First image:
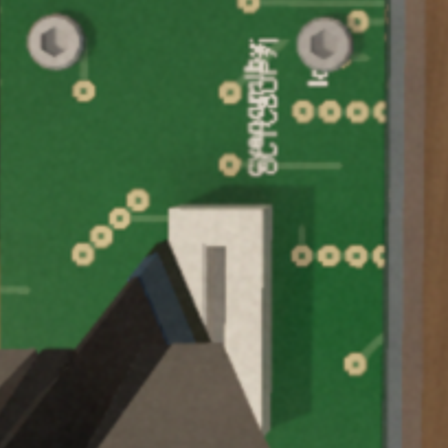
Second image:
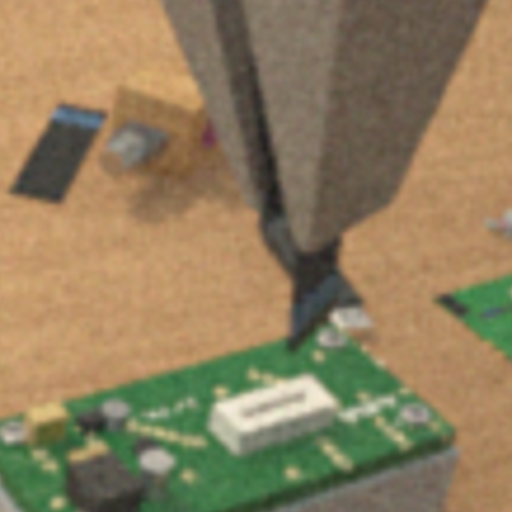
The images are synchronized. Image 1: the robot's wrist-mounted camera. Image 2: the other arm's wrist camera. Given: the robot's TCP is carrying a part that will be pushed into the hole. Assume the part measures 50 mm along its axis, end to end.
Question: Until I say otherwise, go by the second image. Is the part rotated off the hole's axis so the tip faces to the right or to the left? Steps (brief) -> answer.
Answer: Tip at (311, 331)
10 mm back along its center line: (315, 286)
If it were straight, that would be at (323, 282)
The difference has a component of 6.8 px to the left
At about 6.12 px/mm, that's 6.8 / 6.12 = 1.1 mm
Its back end leans asin(1.1 / 10) = 6° that way, so its tip points to the right
Final answer: right
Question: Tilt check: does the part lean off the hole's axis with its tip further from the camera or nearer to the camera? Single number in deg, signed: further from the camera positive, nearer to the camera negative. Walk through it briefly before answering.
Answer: If it were straight, the part would be seen about 56° from end-on
It's seen about 48° from end-on
Its back end leans 56 - 48 = 8° nearer to the camera, so its tip points further from the camera
Final answer: 8
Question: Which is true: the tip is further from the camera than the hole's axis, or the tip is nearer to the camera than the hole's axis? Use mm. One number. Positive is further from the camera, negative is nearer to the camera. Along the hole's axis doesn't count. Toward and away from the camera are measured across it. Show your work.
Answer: The second image: tip at (311, 331), hole at (276, 403)
The first image: tip at (194, 316), hole at (215, 324)
Let g be the gap along the axis, d the offset away from the second image's camera, and s the offset to the right in the second image
s ≈ 3.2 mm
In the second image it looks 13.1 mm out along the axis: 0.8 g + 0.6 d = 13.1
In the first image it looks -1.5 mm across the axis (down is positive): -0.99 d - 0.17 s = -1.5
Solving: g = 15.7 mm, d = 1.0 mm
Final answer: 1.0
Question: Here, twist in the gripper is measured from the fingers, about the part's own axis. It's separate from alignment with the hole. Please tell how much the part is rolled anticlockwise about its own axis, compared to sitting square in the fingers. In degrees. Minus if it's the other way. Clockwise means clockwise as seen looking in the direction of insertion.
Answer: 18
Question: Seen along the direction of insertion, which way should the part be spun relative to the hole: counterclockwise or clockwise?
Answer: It should be spun clockwise.
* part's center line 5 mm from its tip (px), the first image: (181, 336)
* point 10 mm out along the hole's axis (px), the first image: (190, 342)
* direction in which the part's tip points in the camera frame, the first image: [-0.05, -0.19, 0.98]
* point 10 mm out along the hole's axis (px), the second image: (286, 357)
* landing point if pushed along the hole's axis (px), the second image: (294, 404)
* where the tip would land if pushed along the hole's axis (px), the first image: (231, 292)
